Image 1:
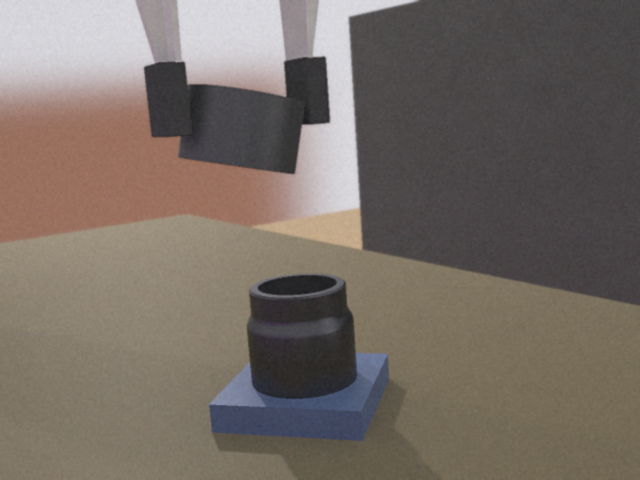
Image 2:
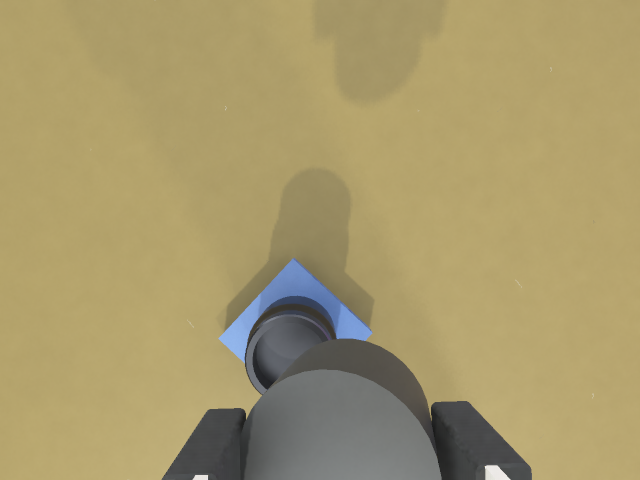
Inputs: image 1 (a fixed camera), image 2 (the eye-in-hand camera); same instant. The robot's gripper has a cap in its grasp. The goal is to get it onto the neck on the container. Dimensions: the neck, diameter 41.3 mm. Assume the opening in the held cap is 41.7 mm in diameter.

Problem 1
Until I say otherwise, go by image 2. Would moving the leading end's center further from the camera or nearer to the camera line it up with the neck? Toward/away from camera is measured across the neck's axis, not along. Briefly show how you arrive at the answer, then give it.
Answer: Image 2: leading end at (350, 415), neck at (289, 360)
Image 1: leading end at (237, 166), neck at (297, 284)
Let g be the gap along the axis, d the offset away from image 2's camera, and s the offset to the right in image 2
s ≈ 22.6 mm
In image 2 it looks 11.3 mm out along the axis: 0.33 g + 0.92 d - 0.2 s = 11.3
In image 1 it looks 48.4 mm out along the axis: 0.97 g + 0.23 d - 0.1 s = 48.4
Solving: g = 52.6 mm, d = -1.7 mm
=> further
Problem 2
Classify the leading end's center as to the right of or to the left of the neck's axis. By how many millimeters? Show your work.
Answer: Leading end at (350, 415), neck at (289, 360)
Gap along the axis ≈ 52.5 mm
Pushed straight on, it lands at (339, 357)
Its miss has a component of 49.7 px to the right
Scale that way ≈ 2.2 px/mm
Offset = 49.7 / 2.2 = 22.6 mm
=> right, 22.6 mm
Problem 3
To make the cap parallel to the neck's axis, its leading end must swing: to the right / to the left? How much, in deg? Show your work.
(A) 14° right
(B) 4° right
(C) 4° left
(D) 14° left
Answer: Leading end at (350, 415)
20 mm back along its center line: (339, 453)
If it were straight, that would be at (358, 456)
The difference has a component of 19.1 px to the left
At about 4.08 px/mm, that's 19.1 / 4.08 = 4.7 mm
Its tail end leans asin(4.7 / 20) = 14° that way, so its leading end points to the right
=> D
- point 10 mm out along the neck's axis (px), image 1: (295, 261)
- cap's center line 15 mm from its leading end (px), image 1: (242, 128)
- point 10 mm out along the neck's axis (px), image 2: (287, 368)
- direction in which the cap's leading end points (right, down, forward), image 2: [0.23, 0.02, 0.97]
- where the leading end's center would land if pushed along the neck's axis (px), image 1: (248, 294)
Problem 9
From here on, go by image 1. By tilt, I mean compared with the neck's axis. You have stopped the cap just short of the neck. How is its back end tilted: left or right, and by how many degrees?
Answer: Right, 13°
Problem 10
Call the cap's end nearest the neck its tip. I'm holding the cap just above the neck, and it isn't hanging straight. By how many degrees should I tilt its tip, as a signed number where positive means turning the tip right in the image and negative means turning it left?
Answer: 13°
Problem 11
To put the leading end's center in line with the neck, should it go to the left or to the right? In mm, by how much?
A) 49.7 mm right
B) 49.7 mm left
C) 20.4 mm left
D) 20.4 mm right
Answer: D
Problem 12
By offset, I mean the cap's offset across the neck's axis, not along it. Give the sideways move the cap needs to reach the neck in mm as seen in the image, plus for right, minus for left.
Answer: +20.4 mm
